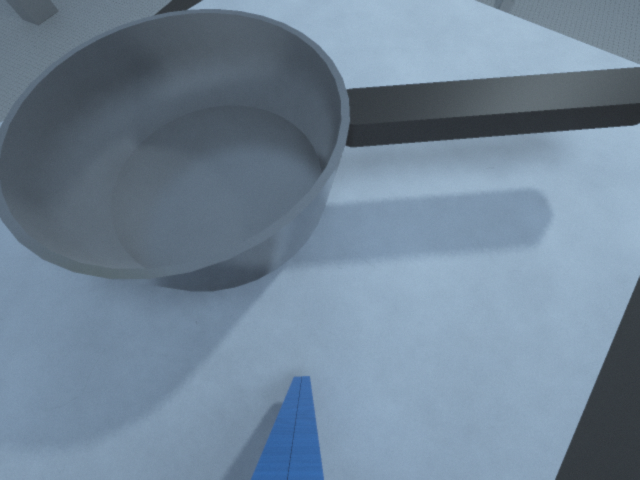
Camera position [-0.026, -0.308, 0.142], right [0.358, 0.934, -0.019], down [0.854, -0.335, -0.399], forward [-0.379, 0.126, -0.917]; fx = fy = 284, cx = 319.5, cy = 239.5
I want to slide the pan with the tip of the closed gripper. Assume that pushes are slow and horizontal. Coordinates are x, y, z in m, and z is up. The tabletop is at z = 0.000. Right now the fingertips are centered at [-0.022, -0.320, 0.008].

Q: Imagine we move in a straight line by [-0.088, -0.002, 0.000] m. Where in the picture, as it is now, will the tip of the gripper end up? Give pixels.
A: [244, 215]

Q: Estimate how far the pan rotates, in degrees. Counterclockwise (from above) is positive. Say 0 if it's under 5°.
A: 0
